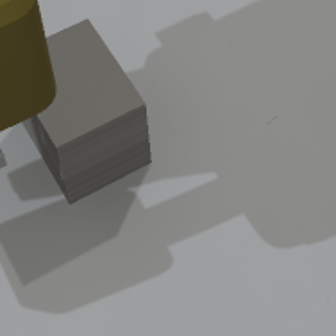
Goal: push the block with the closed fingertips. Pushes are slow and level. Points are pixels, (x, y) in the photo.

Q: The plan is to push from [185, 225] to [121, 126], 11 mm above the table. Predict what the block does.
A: It slides, and turns counterclockwise by about 20° (seen from above).
